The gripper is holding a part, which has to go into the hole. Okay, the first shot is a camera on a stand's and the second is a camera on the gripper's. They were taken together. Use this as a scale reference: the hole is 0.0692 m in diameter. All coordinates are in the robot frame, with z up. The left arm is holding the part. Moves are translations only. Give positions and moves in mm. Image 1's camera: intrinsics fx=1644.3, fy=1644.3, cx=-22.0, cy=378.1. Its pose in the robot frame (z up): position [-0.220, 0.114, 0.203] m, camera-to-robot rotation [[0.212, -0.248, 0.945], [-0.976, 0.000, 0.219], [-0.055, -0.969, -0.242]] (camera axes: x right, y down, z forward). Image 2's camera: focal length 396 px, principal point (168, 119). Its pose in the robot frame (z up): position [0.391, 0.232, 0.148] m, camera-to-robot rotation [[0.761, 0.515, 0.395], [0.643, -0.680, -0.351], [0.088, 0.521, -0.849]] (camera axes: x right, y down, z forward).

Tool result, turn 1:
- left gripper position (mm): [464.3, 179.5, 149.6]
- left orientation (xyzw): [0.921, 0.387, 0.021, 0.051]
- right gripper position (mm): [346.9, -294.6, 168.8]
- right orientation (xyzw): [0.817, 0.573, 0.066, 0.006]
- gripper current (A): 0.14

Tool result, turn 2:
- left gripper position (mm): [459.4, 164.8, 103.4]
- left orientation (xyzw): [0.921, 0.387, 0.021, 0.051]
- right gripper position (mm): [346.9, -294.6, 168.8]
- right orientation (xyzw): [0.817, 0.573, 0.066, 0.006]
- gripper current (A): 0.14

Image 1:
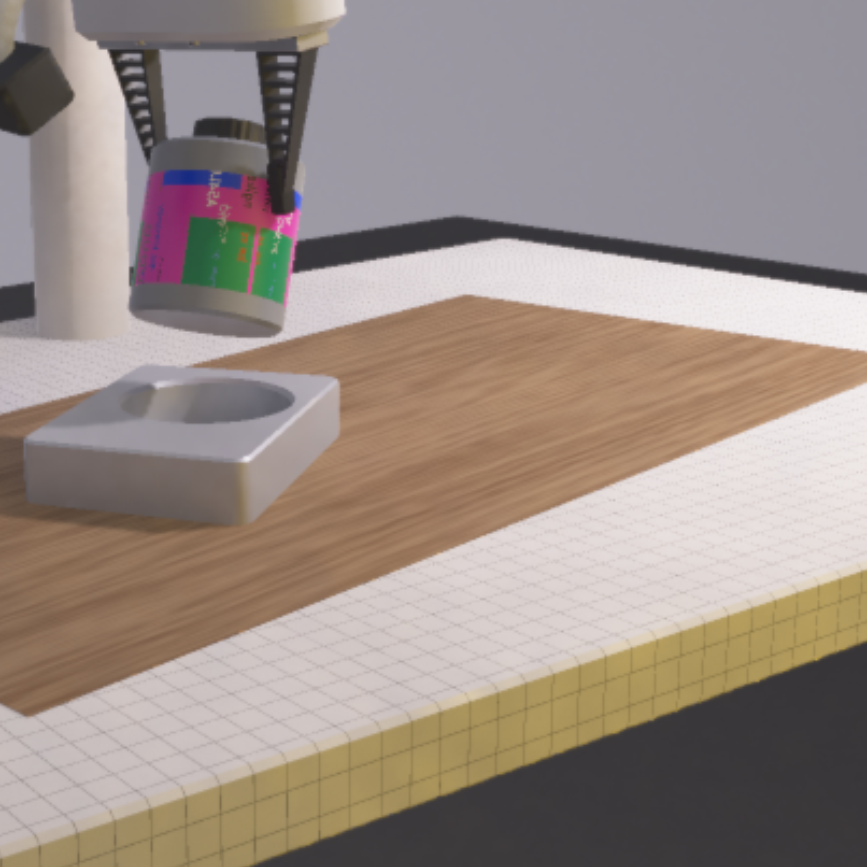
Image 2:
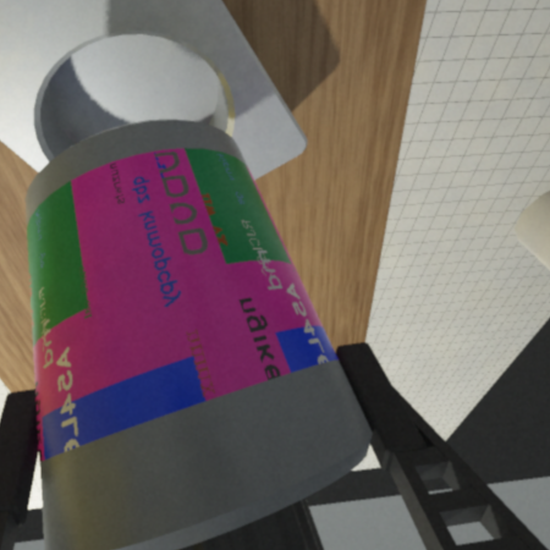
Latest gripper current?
0.14 A
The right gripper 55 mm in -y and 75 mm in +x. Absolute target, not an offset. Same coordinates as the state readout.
[421.9, -349.6, 168.8]
